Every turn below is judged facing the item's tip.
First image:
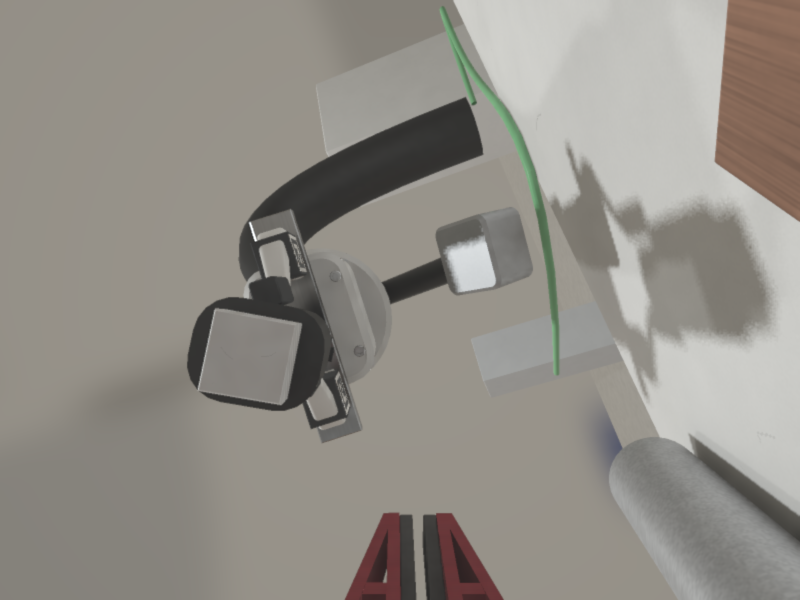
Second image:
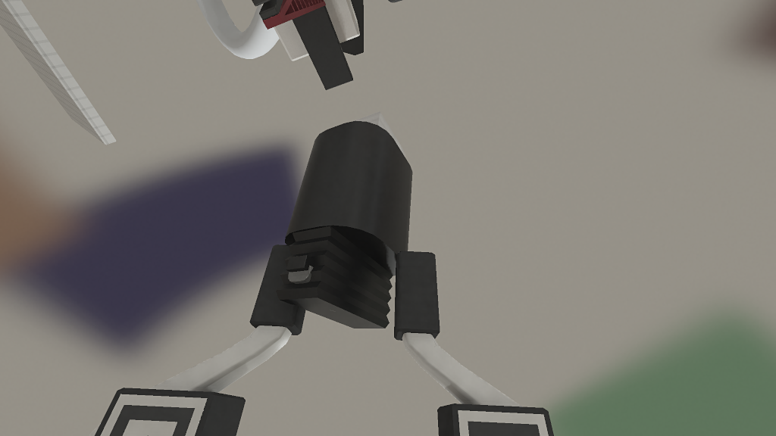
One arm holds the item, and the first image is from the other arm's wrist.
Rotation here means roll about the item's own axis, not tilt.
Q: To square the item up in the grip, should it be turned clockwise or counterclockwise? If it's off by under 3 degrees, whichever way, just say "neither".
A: Counterclockwise
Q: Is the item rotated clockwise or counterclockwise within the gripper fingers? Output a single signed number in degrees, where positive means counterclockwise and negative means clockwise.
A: -29
